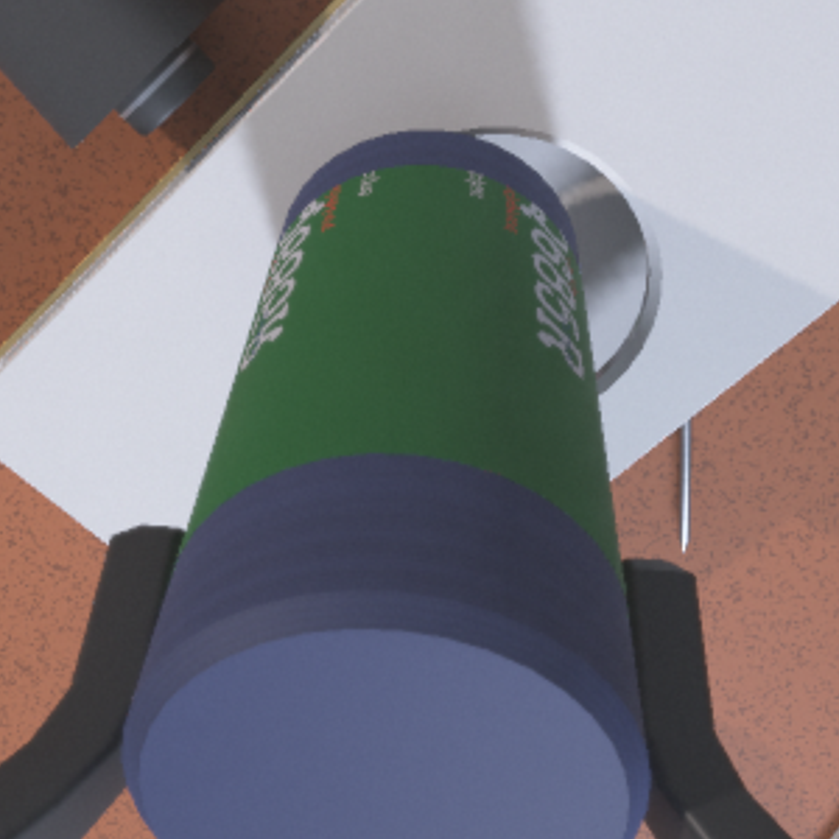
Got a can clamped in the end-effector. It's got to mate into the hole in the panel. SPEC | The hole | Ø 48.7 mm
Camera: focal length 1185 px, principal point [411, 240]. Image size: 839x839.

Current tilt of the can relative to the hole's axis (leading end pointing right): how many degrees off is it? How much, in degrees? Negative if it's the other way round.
1

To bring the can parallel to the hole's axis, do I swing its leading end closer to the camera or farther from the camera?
farther

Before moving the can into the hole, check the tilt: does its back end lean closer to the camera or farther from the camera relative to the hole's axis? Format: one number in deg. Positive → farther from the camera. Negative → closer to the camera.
7

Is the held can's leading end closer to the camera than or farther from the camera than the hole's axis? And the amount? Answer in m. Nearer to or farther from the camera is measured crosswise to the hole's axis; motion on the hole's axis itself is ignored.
closer, 0.005 m
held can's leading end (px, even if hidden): [428, 261]
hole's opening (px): [495, 285]
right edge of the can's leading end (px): [564, 262]
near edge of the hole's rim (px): [497, 137]
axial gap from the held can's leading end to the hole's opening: 0.003 m
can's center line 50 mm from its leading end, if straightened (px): [416, 429]
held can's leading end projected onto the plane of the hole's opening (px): [428, 254]
